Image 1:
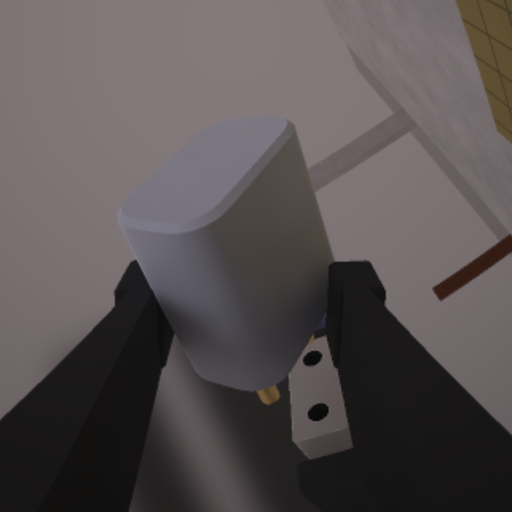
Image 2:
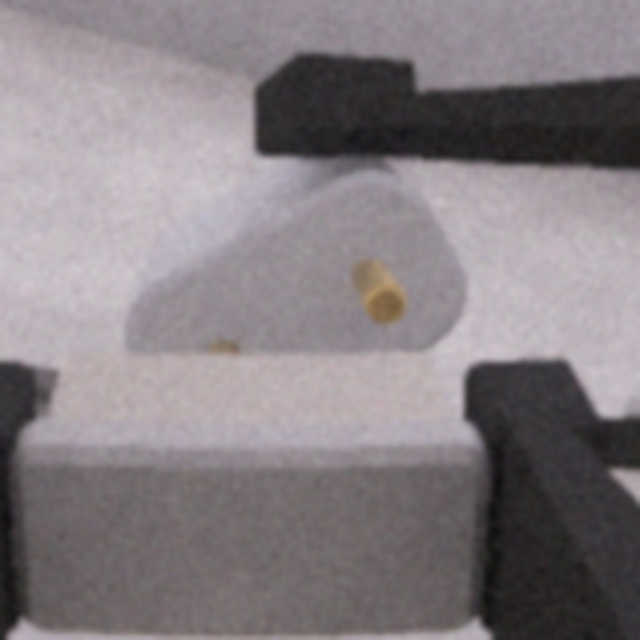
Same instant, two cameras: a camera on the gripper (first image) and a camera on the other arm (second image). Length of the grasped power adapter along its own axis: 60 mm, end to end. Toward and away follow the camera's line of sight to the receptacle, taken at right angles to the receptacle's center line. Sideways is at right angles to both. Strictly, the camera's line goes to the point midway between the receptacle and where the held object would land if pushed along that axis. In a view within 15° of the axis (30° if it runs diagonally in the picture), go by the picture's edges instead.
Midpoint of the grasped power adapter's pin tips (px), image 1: (289, 368)
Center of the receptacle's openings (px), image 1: (315, 384)
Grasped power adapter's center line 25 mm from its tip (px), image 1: (260, 297)
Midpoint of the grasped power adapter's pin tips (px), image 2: (306, 350)
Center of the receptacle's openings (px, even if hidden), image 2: (249, 424)
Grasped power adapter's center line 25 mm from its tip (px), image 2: (293, 301)
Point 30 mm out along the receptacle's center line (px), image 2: (249, 312)
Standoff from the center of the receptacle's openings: 16 mm
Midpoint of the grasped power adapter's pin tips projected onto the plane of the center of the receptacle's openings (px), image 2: (312, 415)
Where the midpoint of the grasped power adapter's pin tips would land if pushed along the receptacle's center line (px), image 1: (313, 402)

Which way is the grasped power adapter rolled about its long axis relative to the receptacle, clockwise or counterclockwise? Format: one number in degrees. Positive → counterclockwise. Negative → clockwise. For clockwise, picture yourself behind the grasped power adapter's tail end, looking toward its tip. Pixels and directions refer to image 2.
-29.4

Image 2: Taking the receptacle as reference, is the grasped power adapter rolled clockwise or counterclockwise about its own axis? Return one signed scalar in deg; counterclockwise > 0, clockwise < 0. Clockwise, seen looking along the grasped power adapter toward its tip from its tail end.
-29.4

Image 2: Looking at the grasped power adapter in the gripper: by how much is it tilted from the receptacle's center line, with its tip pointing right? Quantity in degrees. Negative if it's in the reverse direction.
1.7

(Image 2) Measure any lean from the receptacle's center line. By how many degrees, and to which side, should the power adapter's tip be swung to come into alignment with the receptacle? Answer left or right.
1.7 degrees, left

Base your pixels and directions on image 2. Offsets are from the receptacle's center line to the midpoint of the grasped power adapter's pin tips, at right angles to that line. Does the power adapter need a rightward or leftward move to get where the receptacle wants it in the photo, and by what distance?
Leftward, 6 mm

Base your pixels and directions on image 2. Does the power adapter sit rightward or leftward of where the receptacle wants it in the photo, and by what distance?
Rightward, 6 mm

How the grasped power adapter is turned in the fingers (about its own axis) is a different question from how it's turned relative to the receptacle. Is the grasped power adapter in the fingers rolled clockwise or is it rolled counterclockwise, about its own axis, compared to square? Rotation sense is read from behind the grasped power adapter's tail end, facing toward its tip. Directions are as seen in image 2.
Clockwise

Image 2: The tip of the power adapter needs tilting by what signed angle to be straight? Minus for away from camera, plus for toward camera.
-8.4°

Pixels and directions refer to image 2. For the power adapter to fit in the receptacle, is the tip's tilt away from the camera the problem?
No
